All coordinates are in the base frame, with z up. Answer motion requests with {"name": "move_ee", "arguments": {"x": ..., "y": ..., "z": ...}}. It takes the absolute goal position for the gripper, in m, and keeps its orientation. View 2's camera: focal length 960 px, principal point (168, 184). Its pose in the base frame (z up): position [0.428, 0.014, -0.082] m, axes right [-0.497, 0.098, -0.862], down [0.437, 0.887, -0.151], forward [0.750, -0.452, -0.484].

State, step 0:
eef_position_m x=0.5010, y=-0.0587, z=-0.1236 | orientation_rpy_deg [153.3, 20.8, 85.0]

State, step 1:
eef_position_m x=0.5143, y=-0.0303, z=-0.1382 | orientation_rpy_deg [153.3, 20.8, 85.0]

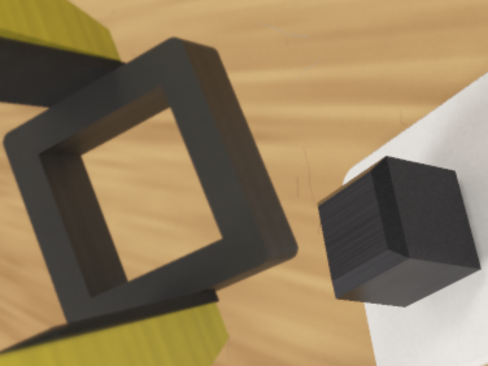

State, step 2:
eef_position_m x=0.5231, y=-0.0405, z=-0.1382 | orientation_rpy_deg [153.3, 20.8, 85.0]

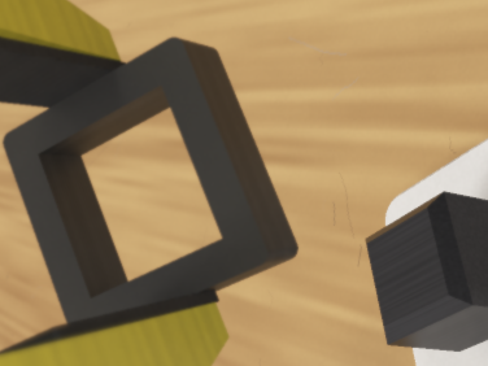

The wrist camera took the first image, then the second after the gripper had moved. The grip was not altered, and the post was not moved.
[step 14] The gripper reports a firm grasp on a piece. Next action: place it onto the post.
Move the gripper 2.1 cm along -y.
{"name": "move_ee", "arguments": {"x": 0.5231, "y": -0.0615, "z": -0.1382}}
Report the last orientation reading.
[153.3, 20.8, 85.0]
